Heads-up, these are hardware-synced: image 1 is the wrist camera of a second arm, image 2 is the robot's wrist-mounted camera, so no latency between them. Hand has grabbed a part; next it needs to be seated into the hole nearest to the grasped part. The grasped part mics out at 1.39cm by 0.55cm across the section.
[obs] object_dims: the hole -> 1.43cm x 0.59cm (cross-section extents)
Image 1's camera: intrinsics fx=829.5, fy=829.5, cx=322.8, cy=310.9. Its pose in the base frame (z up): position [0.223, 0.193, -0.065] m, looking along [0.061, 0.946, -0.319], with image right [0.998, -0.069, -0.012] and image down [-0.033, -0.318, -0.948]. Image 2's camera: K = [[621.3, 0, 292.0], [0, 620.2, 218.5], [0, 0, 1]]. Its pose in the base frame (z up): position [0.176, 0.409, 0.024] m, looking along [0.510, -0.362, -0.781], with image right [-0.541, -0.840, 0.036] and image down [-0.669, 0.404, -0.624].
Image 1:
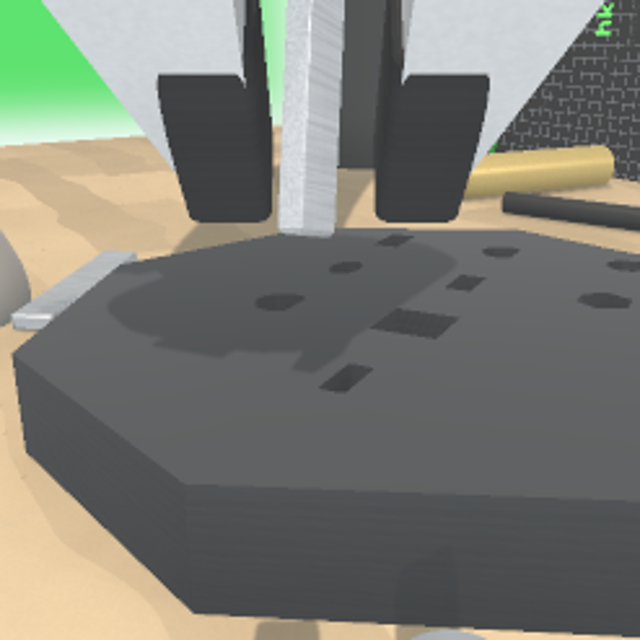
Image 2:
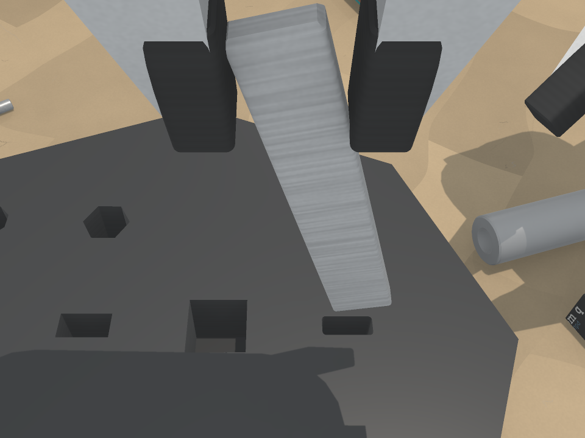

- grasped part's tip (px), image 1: [306, 235]
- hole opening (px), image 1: [346, 377]
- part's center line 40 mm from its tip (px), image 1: [315, 26]
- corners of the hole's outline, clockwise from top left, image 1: [316, 388], [349, 363], [375, 368], [344, 393]
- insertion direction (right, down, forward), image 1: [0.01, 0.95, 0.32]
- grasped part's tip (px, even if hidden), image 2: [362, 299]
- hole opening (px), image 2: [347, 325]
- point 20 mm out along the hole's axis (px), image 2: [355, 287]
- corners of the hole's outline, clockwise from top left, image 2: [321, 316], [371, 316], [373, 334], [322, 334]
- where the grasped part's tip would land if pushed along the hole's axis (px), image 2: [349, 353]
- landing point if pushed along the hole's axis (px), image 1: [309, 370]

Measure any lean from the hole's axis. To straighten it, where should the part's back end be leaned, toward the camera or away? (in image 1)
It should be leaned toward the camera.

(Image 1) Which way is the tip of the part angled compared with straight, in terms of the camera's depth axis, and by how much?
Toward the camera, 16°

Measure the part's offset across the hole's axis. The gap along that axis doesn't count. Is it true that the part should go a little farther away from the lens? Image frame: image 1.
No

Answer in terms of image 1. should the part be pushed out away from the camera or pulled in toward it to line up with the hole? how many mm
pulled in toward the camera, 4.1 mm

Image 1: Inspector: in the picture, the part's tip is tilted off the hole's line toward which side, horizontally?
Left

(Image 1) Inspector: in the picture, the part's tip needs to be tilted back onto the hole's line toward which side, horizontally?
Right

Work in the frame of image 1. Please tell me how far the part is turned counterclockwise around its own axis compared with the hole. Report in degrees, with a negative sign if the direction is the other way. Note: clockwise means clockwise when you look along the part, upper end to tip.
-1

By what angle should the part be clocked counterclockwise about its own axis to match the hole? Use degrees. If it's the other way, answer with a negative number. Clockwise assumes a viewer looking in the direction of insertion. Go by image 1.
1

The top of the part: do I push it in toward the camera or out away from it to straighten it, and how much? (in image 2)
Out away from the camera, 9 degrees

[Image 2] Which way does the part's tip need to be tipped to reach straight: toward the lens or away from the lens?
Toward the lens, by 9°.

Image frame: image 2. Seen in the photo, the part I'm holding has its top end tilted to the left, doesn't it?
Yes

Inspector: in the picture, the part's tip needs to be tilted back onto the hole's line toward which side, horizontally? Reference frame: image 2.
Left

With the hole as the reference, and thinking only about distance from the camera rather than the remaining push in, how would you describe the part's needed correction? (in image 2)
Further from the camera
